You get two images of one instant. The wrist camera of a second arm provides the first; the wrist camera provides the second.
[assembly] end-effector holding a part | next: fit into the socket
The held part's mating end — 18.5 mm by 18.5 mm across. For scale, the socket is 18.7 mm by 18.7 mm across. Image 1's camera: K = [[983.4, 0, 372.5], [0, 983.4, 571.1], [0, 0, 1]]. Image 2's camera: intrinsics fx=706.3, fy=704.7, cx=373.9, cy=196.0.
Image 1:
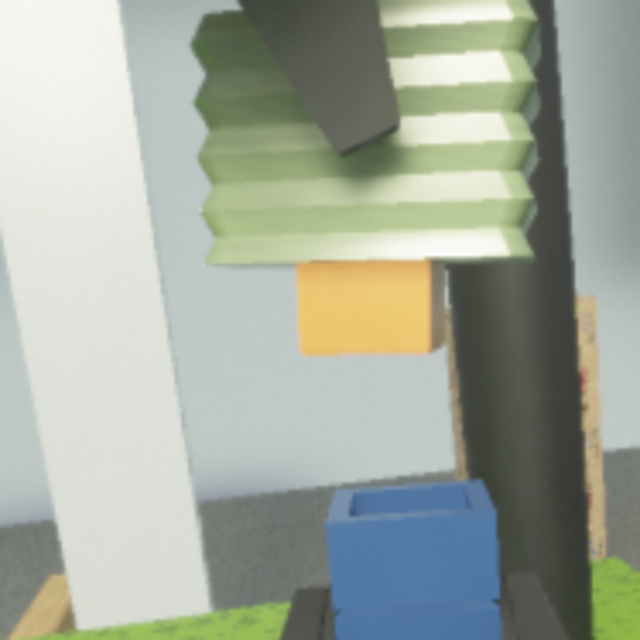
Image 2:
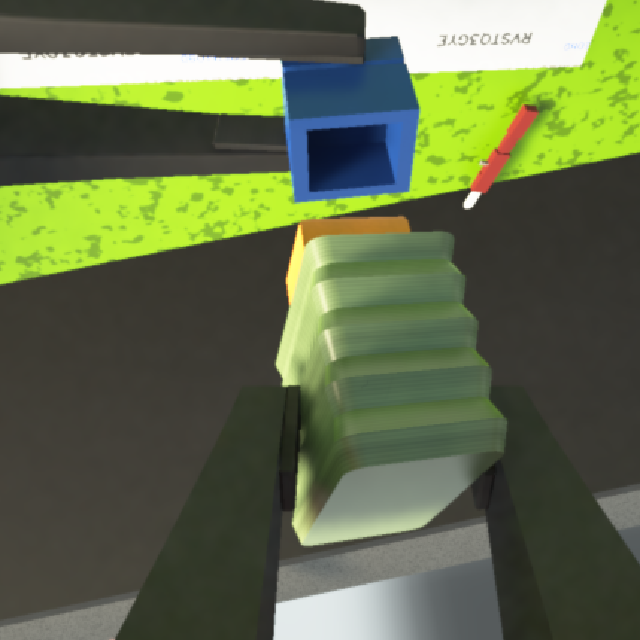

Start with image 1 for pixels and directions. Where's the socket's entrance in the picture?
(409, 499)
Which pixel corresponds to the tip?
(375, 351)
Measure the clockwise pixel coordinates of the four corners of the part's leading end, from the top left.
(303, 355), (330, 349), (441, 348), (427, 354)
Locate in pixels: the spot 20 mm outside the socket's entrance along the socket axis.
(400, 372)
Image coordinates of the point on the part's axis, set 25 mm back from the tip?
(372, 171)
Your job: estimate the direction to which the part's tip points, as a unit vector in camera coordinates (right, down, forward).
[0.02, 0.97, 0.26]
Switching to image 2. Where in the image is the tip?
(344, 246)
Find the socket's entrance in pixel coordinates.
(353, 158)
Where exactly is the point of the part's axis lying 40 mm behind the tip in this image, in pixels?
(385, 476)
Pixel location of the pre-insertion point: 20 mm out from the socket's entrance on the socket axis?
(369, 237)
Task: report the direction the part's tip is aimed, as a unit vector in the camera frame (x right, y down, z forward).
[-0.18, -0.80, 0.57]
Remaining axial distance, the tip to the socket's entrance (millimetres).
23.7 mm
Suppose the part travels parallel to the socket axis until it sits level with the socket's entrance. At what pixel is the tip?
(327, 149)
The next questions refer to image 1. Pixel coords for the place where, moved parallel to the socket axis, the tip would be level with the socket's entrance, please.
(387, 508)
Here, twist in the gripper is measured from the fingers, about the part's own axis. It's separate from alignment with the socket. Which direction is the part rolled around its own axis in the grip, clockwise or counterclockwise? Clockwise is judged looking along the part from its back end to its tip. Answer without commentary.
clockwise
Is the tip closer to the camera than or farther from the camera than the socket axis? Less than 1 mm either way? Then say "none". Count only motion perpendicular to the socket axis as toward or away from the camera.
closer
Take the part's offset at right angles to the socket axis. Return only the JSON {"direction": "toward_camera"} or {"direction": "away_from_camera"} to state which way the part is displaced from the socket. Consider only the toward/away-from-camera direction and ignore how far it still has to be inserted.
{"direction": "toward_camera"}
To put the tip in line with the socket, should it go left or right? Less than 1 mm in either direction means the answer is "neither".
right
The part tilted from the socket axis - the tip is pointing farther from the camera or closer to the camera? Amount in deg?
closer, 1°
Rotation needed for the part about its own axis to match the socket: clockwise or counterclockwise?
counterclockwise
